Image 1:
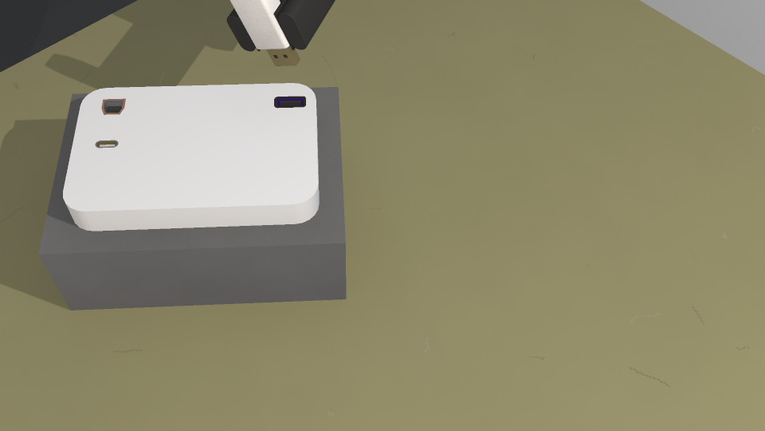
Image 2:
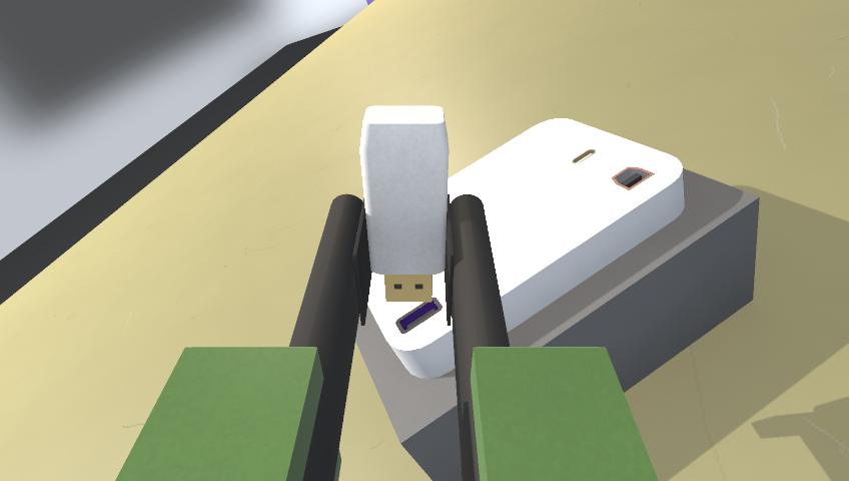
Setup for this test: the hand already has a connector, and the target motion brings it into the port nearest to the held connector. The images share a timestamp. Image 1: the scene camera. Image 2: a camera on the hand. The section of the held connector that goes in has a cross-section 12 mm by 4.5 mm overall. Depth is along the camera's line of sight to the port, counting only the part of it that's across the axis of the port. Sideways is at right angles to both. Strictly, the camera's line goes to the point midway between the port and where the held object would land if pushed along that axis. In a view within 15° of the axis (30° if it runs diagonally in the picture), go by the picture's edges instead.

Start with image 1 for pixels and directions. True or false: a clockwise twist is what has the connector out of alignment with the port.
True

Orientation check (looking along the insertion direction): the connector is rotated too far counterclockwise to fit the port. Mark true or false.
False

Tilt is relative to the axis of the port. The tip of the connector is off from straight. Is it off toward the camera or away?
toward

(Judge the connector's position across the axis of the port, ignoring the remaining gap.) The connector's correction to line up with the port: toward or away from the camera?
Toward

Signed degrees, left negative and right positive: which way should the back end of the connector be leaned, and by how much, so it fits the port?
+20°

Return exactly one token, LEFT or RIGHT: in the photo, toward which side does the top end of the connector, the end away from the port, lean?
LEFT
